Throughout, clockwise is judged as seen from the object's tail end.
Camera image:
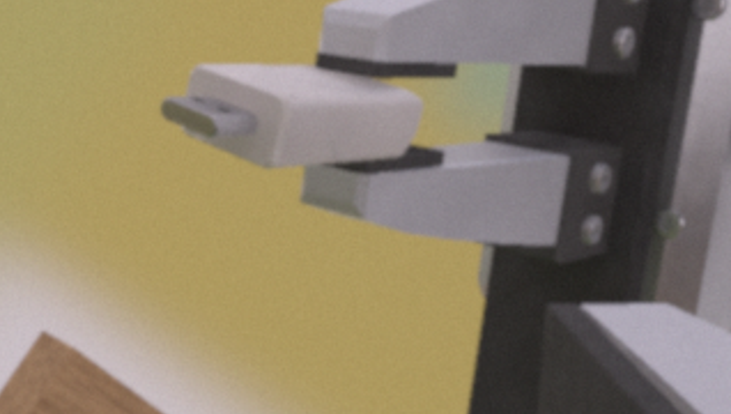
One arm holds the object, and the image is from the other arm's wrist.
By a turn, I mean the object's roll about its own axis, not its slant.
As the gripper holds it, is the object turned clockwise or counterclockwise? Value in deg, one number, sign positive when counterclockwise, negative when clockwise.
8

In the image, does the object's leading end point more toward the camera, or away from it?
Toward

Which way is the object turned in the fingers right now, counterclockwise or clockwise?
Counterclockwise
